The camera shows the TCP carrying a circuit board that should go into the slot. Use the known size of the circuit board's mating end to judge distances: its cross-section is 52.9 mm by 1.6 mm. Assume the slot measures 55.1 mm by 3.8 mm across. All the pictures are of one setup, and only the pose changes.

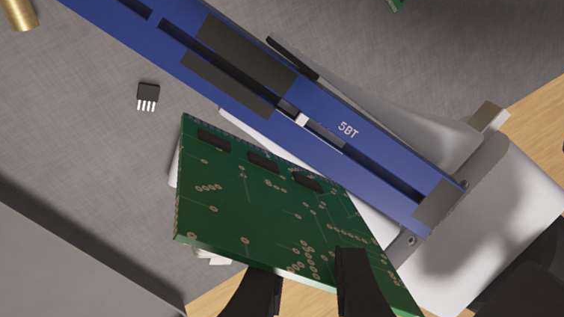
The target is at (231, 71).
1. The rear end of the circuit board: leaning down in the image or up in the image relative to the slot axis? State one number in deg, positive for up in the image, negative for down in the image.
-6.4
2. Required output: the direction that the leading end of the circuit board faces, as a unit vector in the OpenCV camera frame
[-0.23, -0.45, 0.86]
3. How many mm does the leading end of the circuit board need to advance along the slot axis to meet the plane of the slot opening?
Hard to tell when looking along the axis: roughly 21 to 38 mm. A side view would help.

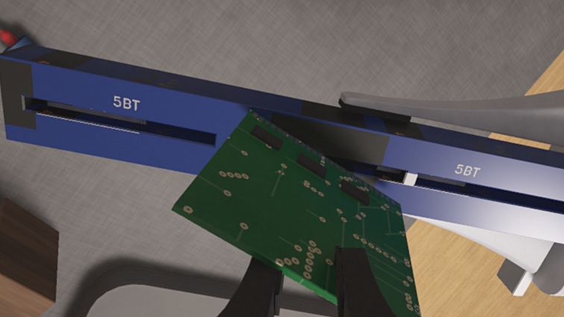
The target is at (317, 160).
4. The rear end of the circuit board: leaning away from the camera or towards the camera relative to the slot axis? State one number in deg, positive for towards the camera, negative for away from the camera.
2.5
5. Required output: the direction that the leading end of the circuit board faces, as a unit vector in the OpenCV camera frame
[0.10, -0.41, 0.90]
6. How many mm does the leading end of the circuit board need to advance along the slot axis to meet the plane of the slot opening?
3 mm

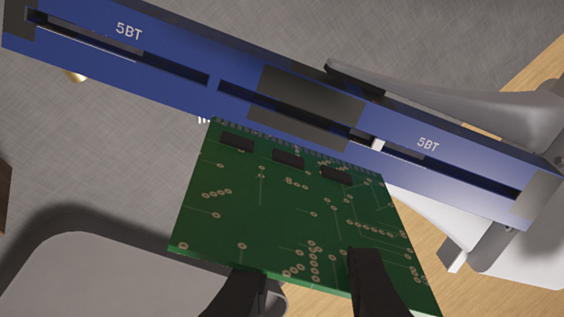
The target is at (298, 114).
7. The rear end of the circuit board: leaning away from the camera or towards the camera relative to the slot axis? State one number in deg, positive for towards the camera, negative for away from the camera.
-1.3
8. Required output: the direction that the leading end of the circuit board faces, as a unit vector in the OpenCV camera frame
[-0.07, -0.49, 0.87]
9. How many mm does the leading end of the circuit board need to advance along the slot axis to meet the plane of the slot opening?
21 mm

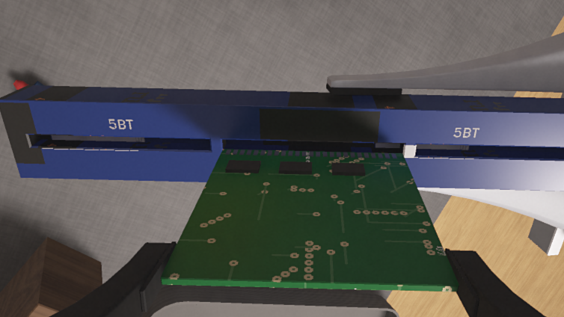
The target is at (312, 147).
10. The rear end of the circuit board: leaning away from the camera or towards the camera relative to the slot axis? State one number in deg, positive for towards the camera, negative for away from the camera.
0.0
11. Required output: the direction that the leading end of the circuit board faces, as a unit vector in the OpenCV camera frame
[0.01, -0.45, 0.89]
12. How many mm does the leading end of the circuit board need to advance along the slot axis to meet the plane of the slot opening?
4 mm

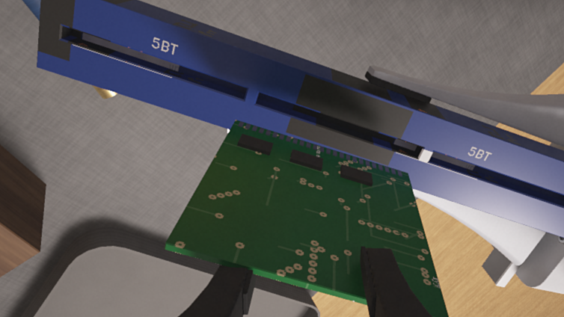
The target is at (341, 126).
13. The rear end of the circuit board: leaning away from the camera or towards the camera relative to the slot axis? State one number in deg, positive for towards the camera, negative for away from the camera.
-1.4
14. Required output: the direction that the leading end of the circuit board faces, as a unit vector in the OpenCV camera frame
[0.06, -0.48, 0.87]
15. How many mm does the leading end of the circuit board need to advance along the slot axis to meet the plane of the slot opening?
12 mm
